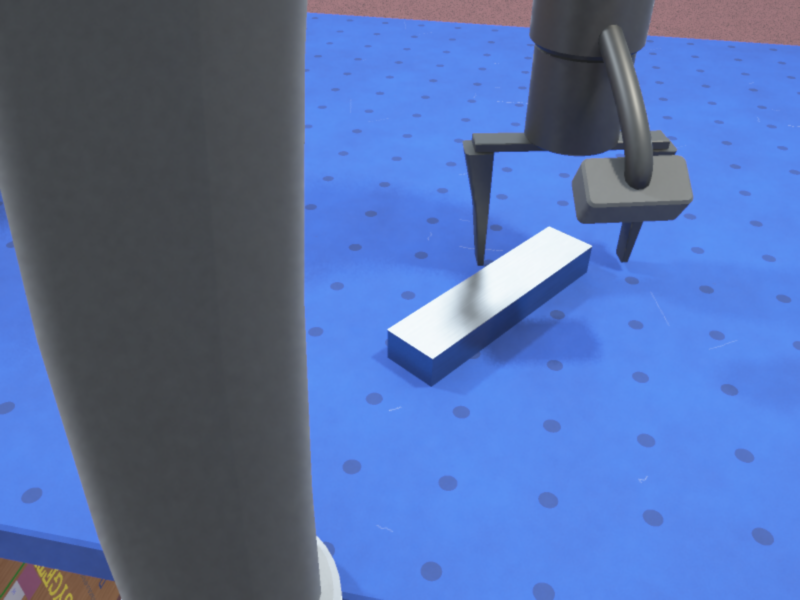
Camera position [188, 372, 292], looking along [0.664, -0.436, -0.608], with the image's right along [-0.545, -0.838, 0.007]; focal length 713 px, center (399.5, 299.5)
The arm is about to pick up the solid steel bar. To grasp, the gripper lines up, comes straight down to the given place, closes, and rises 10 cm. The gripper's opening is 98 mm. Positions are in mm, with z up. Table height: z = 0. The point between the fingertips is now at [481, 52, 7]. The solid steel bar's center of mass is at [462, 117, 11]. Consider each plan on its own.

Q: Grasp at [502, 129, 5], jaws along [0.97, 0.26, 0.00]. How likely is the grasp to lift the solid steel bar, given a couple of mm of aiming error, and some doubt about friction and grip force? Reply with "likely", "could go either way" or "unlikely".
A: unlikely

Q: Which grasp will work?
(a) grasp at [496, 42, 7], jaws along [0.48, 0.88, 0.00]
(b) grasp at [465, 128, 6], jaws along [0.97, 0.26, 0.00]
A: (b)

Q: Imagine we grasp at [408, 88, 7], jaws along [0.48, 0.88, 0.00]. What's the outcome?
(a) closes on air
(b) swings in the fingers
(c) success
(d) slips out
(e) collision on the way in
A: e

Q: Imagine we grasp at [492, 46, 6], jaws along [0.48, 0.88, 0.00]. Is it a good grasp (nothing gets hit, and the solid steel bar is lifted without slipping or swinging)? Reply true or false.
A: false

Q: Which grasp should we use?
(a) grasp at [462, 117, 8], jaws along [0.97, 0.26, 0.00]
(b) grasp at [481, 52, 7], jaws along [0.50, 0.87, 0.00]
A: (a)

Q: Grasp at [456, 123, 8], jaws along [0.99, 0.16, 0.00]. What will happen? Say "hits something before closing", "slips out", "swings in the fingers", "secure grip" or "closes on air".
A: secure grip
